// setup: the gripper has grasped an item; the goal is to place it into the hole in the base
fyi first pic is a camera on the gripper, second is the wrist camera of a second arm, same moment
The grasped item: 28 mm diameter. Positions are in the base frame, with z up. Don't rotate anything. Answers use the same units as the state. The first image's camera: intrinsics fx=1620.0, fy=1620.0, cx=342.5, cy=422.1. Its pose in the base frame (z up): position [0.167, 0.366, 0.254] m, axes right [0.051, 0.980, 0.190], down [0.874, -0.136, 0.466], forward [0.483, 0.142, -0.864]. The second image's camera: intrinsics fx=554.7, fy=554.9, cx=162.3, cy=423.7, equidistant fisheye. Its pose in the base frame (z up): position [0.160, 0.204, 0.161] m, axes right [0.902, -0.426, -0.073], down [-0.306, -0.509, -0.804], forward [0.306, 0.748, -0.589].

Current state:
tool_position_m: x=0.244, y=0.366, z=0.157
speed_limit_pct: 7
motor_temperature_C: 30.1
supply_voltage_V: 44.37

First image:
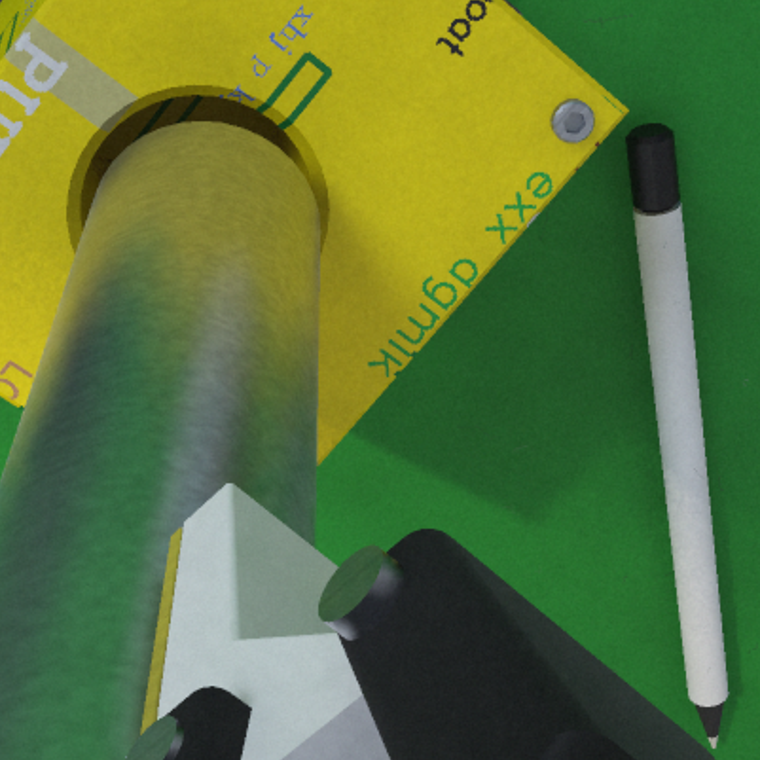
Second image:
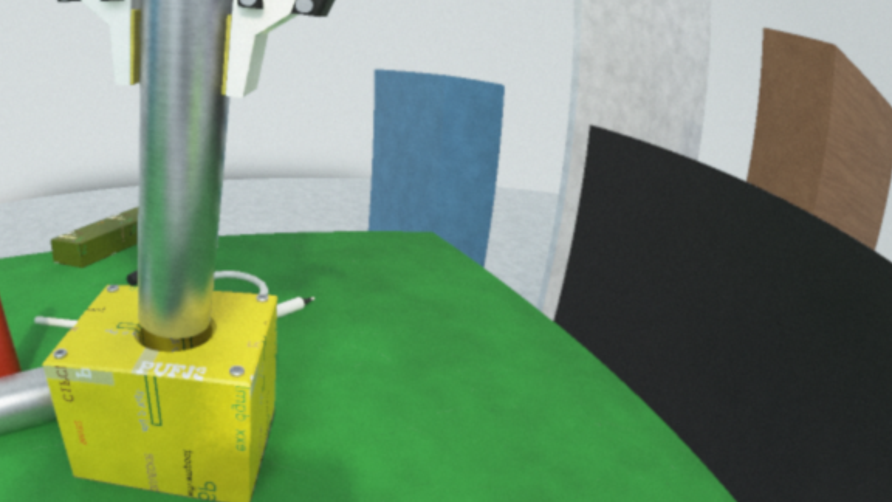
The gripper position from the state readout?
x=0.244, y=0.366, z=0.157
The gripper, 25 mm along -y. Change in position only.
x=0.000, y=-0.025, z=0.000
